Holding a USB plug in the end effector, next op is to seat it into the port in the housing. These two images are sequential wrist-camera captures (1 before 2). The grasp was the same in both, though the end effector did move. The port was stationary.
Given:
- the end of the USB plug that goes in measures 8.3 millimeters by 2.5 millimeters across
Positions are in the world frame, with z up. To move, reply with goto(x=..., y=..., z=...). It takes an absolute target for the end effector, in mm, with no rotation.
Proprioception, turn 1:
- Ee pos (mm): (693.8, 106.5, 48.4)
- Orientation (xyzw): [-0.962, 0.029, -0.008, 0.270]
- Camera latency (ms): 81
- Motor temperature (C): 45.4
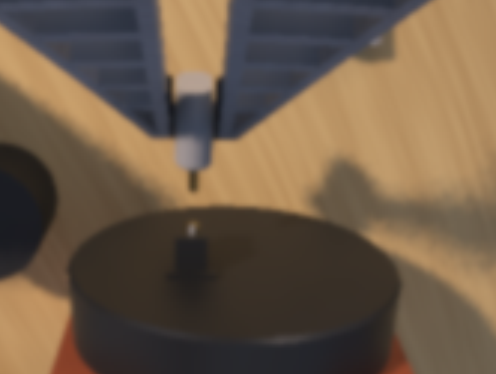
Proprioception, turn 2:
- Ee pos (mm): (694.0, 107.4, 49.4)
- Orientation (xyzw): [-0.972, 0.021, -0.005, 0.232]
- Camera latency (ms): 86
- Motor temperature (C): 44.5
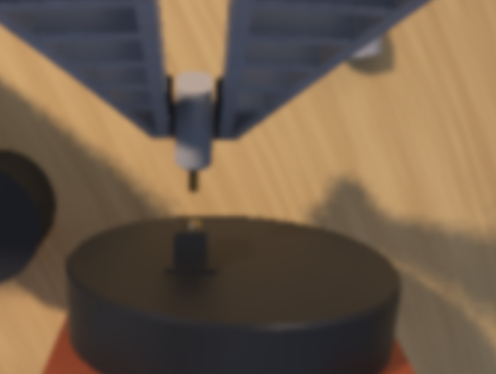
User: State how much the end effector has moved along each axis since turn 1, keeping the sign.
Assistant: (0.2, 0.9, 1.0)
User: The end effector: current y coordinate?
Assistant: 107.4
